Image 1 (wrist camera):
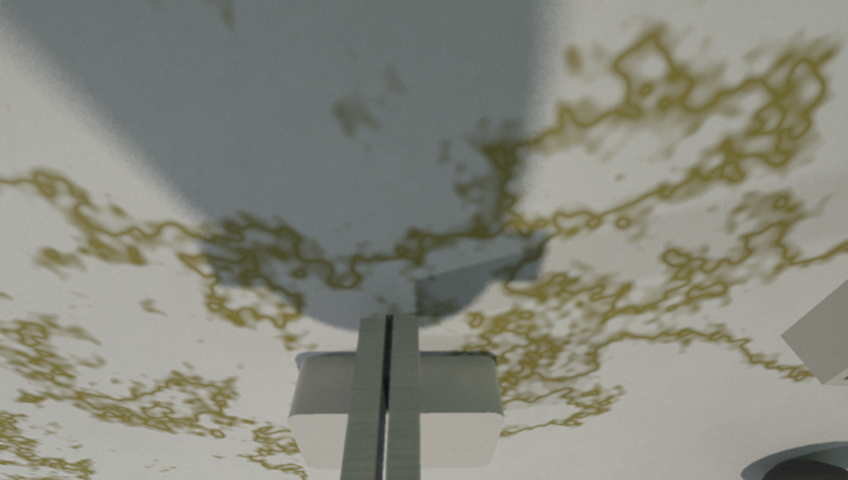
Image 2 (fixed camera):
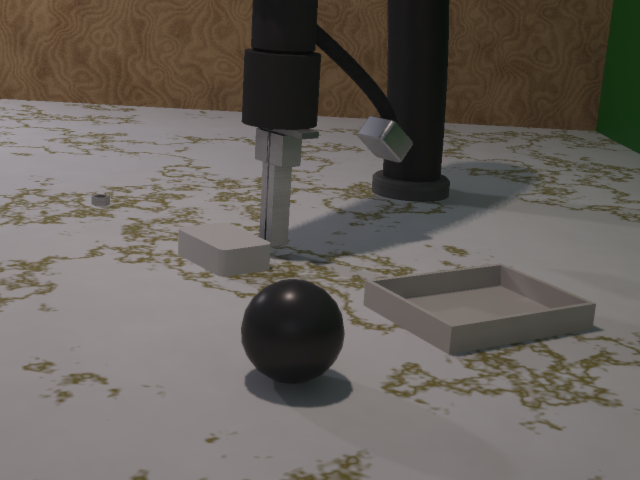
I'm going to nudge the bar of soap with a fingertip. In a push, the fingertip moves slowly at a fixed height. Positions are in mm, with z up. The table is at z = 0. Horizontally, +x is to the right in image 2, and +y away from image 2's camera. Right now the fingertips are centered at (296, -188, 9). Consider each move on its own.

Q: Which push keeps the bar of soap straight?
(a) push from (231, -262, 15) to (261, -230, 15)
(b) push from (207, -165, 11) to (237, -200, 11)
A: (b)

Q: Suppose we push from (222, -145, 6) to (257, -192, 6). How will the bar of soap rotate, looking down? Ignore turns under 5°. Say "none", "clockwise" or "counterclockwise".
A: clockwise

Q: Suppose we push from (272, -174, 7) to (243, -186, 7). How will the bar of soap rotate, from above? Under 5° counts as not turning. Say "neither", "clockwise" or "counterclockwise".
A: counterclockwise

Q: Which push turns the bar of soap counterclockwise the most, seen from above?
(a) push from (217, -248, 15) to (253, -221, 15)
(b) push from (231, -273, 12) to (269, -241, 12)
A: (b)

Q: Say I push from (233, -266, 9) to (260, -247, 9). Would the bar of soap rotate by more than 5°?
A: Yes

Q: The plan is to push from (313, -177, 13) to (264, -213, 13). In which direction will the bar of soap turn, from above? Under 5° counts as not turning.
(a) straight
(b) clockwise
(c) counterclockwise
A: a
